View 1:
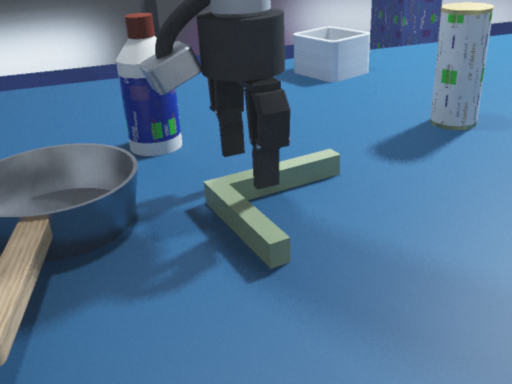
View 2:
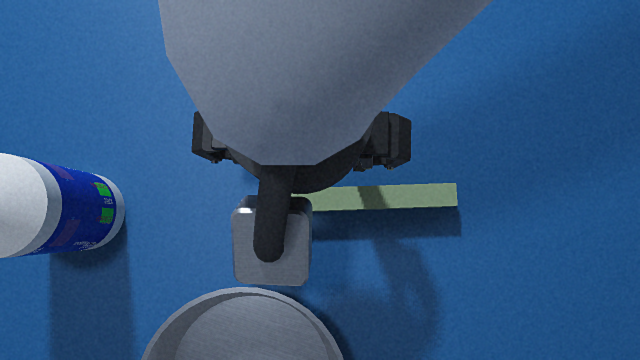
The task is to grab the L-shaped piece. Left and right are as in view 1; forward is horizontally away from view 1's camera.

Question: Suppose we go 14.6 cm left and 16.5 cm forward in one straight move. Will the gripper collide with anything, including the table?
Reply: Yes.
